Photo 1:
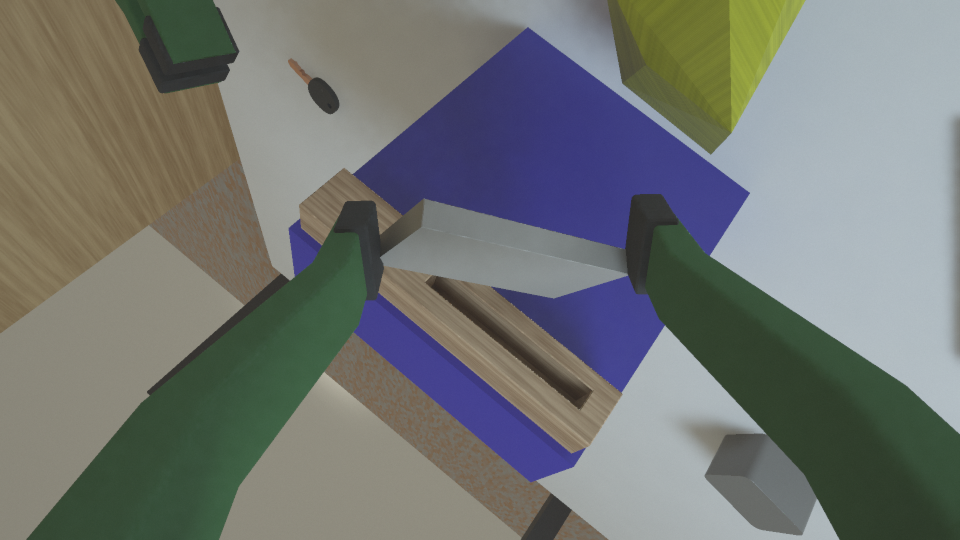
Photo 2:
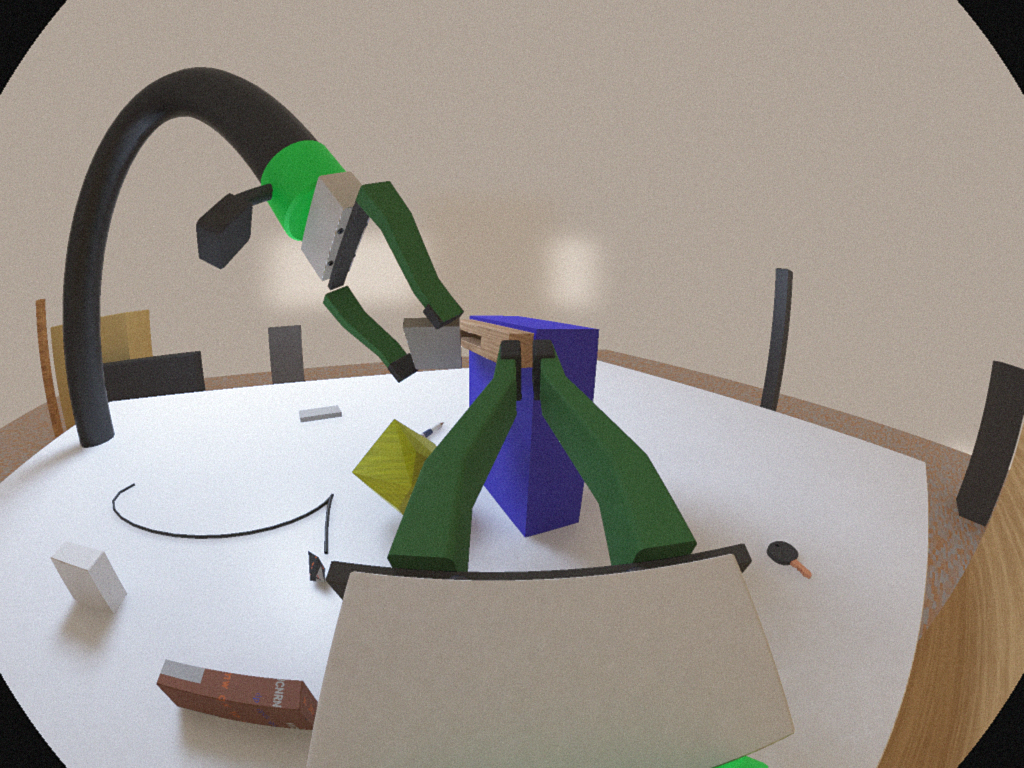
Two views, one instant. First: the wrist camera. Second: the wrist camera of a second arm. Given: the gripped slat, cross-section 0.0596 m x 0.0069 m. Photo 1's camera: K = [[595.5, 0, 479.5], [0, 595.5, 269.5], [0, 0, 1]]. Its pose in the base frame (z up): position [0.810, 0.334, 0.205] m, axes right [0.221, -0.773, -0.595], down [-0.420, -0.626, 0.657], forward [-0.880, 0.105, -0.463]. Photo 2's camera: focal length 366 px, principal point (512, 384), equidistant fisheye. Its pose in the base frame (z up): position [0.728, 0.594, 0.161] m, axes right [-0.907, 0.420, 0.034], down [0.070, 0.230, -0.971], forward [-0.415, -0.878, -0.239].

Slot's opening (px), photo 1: (508, 335)
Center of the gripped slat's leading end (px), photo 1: (469, 271)
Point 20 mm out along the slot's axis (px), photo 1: (527, 312)
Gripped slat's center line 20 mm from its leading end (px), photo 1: (503, 254)
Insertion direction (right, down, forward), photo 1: [-0.22, 0.42, 0.88]
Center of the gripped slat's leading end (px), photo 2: (460, 345)
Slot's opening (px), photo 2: (467, 336)
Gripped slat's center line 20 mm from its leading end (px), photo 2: (432, 345)
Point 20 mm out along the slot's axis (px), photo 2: (441, 337)
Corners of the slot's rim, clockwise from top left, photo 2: (456, 328), (481, 336), (480, 347), (456, 337)
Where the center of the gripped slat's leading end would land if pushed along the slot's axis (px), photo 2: (476, 344)
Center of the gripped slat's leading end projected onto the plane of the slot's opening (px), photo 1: (462, 286)

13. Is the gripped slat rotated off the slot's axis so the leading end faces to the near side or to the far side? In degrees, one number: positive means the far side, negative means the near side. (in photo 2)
-18

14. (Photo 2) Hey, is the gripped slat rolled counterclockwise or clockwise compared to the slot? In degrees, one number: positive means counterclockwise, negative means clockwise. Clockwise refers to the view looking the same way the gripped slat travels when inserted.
38

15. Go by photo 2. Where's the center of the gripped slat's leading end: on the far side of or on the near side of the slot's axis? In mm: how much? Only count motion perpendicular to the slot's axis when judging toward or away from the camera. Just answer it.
20 mm to the near side

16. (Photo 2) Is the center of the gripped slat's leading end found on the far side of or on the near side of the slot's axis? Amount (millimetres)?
20 mm to the near side

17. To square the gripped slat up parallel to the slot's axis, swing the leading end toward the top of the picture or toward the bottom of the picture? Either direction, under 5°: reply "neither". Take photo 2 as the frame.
neither
